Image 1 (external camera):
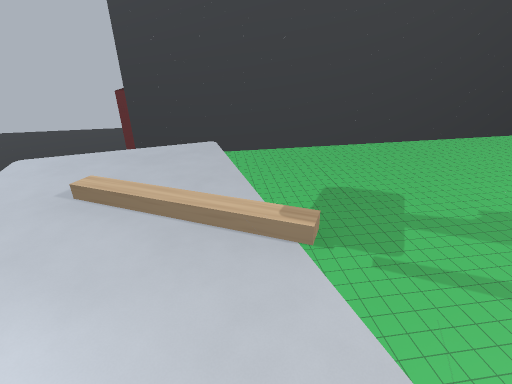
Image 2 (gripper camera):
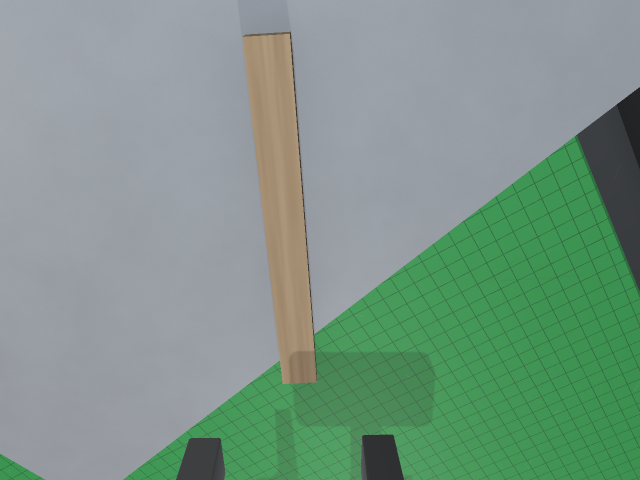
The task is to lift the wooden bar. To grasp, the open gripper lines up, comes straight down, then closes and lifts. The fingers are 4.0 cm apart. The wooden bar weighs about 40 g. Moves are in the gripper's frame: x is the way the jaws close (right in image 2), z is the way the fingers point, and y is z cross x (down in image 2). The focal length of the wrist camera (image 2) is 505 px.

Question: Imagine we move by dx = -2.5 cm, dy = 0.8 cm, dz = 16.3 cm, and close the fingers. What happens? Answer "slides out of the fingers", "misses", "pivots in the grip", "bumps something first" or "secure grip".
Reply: bumps something first

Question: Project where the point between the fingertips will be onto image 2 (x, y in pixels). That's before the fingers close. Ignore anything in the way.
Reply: (259, 236)

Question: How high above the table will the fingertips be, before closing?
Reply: 0.3 cm

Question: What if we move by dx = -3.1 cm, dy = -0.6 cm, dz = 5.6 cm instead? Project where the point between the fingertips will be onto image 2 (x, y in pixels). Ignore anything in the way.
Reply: (215, 325)

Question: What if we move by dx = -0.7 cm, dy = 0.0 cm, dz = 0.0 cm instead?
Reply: (268, 455)

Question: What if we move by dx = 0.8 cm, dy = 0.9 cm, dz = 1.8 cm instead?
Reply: (318, 428)

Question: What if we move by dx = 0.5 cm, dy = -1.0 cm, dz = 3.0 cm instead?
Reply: (310, 358)

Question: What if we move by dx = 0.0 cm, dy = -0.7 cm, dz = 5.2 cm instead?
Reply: (296, 327)
